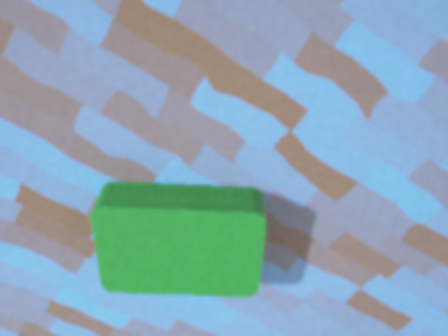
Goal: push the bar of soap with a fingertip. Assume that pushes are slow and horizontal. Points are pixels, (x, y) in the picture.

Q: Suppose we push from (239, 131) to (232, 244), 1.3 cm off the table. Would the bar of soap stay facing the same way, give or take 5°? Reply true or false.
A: false
